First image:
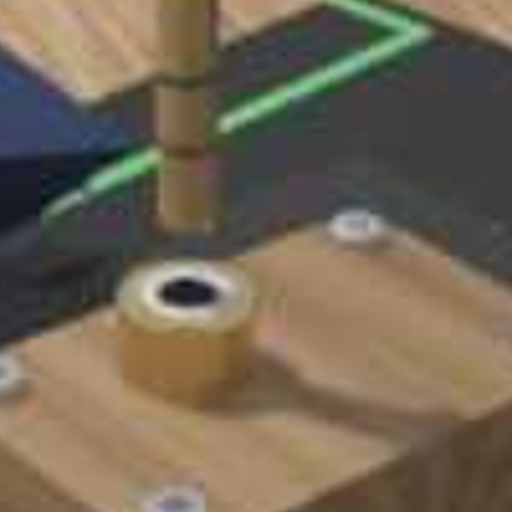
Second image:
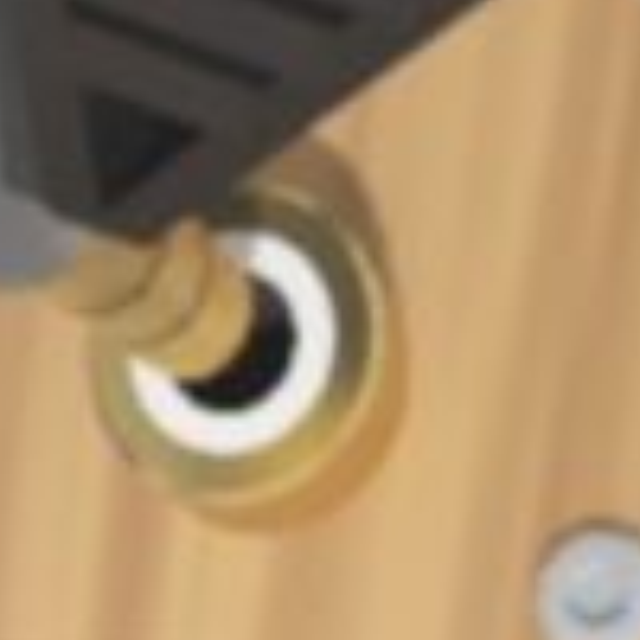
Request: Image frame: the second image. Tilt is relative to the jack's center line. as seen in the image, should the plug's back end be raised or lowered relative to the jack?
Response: it should be raised.

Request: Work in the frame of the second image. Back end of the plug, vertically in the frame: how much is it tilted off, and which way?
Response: 2.6°, down

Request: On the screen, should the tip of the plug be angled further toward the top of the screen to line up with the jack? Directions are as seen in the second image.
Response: No
